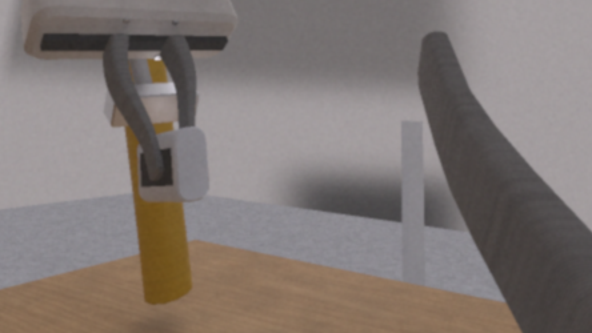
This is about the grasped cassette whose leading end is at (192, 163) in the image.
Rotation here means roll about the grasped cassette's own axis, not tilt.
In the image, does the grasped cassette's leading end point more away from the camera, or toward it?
Toward
